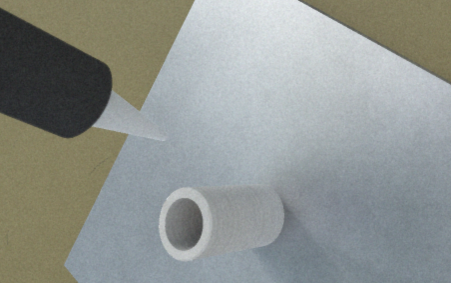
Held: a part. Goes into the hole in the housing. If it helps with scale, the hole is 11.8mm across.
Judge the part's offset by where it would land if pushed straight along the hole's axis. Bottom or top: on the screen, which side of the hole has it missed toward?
top
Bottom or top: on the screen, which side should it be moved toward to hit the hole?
bottom
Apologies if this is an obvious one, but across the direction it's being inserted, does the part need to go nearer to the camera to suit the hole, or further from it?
nearer
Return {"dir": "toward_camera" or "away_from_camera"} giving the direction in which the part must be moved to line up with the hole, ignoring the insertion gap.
{"dir": "toward_camera"}
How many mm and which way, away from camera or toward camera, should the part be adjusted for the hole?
5 mm toward the camera.
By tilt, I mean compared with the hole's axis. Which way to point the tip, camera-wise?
Away from the camera.
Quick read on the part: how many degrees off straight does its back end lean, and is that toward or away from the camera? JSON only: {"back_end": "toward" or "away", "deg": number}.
{"back_end": "away", "deg": 2}
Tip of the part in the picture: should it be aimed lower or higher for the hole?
higher
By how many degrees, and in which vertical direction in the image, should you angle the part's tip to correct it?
17° up
